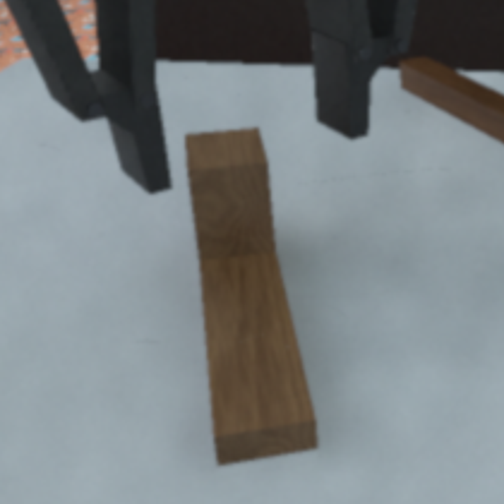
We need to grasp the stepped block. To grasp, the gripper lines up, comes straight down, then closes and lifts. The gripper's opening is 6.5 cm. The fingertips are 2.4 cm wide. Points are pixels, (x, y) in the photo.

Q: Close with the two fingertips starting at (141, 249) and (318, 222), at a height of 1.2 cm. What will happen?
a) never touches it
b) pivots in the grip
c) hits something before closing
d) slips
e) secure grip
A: e
